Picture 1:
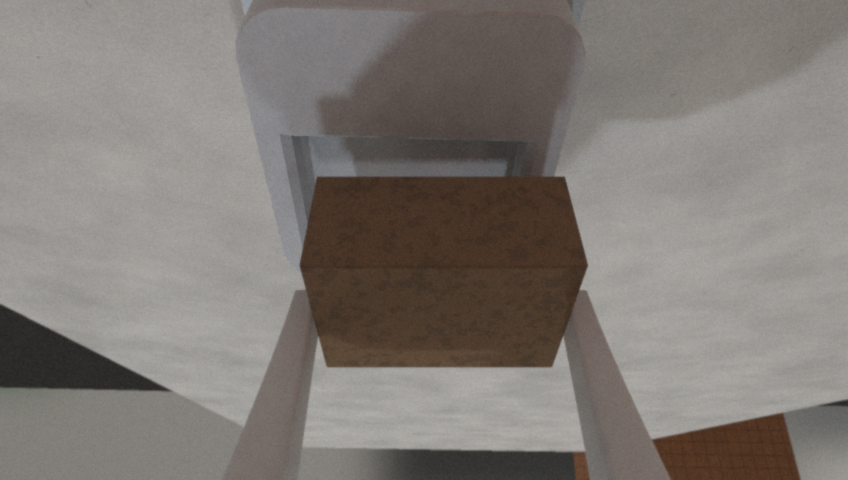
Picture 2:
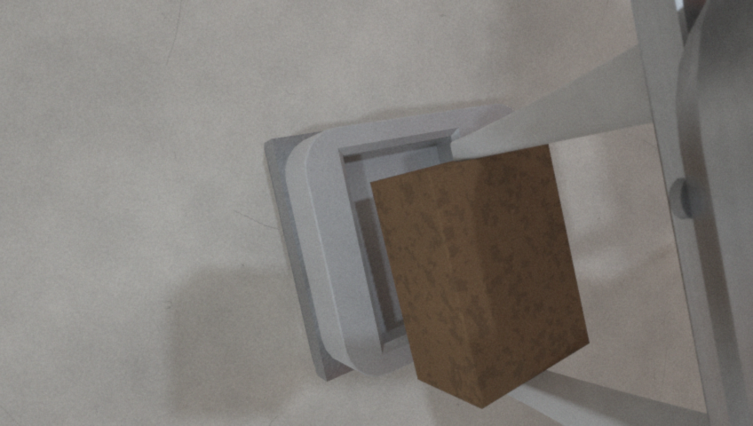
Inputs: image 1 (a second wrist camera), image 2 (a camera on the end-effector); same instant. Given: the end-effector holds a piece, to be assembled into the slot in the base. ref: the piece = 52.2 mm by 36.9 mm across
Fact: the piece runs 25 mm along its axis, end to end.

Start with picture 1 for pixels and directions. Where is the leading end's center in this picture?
(439, 234)
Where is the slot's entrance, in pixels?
(408, 205)
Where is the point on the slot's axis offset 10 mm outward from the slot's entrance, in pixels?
(407, 234)
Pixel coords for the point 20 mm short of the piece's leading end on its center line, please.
(440, 303)
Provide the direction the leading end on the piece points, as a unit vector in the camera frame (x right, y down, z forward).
[0.00, -0.74, 0.67]
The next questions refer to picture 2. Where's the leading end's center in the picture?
(449, 260)
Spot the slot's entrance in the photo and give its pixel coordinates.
(422, 234)
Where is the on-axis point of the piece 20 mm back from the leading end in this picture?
(502, 265)
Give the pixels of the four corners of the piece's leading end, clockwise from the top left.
(369, 182), (478, 154), (516, 327), (416, 379)
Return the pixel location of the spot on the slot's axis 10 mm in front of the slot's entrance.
(444, 234)
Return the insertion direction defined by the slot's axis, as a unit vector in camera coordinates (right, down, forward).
[-0.49, 0.04, 0.87]
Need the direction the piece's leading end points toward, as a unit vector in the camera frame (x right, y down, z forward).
[-0.49, 0.04, 0.87]
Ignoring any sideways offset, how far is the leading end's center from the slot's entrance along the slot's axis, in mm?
9.7 mm
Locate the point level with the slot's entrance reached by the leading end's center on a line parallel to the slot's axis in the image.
(428, 259)
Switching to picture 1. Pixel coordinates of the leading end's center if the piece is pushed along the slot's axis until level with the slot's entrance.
(438, 205)
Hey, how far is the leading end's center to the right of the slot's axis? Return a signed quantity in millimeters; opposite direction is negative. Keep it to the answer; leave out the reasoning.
+7.4
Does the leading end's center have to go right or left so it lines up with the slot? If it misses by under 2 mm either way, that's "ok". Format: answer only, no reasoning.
Left
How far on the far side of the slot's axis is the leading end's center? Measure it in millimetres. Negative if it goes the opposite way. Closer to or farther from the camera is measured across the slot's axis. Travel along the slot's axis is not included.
+0.2
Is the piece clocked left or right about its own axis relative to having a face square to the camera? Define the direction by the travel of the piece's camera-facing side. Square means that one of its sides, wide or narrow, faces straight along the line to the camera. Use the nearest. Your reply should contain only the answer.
Right
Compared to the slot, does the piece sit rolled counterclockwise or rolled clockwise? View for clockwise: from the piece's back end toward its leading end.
Counterclockwise
